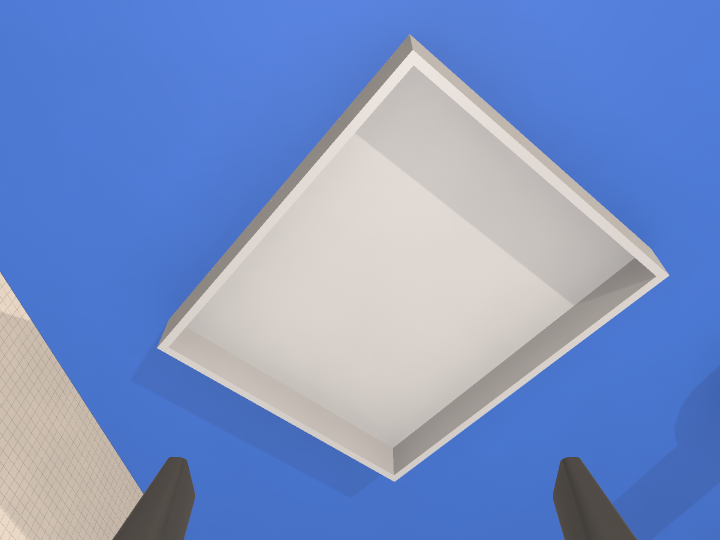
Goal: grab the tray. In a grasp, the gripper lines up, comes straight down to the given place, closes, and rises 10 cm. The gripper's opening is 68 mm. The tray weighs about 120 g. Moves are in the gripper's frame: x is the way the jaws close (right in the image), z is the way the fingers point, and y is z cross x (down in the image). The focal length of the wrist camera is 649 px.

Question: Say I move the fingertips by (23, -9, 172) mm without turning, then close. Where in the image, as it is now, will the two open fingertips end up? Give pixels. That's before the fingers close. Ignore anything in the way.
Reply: (343, 110) and (515, 109)

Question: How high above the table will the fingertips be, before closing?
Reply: 13 mm

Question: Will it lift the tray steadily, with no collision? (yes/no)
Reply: no

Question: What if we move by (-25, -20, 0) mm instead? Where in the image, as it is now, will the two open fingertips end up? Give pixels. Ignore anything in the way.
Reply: (24, 400) and (423, 399)

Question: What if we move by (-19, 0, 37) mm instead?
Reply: (148, 348) and (438, 347)

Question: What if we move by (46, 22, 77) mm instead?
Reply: (411, 316) and (637, 315)

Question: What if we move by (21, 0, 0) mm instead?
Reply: (301, 476) and (669, 476)

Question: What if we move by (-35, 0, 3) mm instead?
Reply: (13, 462) and (366, 462)

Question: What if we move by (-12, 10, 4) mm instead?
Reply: (143, 493) and (483, 493)
